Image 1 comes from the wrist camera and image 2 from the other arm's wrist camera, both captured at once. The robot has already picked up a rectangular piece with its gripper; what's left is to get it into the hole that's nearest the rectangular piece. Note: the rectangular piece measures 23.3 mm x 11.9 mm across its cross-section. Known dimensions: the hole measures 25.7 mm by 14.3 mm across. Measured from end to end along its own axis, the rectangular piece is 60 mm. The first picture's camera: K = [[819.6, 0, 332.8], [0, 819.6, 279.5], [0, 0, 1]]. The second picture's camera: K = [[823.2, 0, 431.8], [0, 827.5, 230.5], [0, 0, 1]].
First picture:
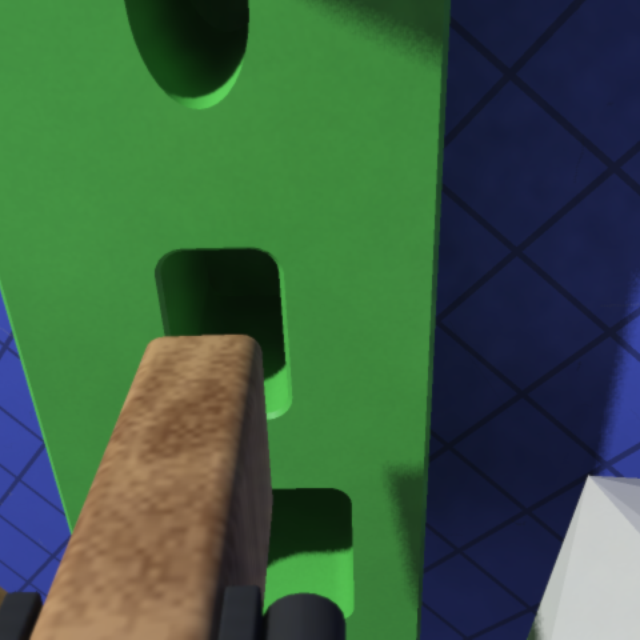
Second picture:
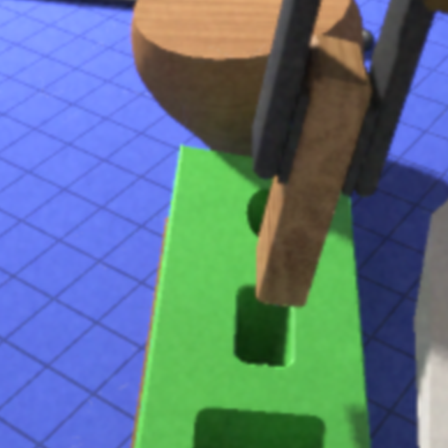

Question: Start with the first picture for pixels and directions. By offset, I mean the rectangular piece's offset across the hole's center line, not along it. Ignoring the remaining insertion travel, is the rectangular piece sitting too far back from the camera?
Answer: No.
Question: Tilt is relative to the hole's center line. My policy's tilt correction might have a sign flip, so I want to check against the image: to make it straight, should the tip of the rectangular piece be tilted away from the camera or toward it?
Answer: The tip should be tilted toward the camera.
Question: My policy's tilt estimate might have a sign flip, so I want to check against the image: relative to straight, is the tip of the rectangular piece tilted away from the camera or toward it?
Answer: The tip is tilted away from the camera.
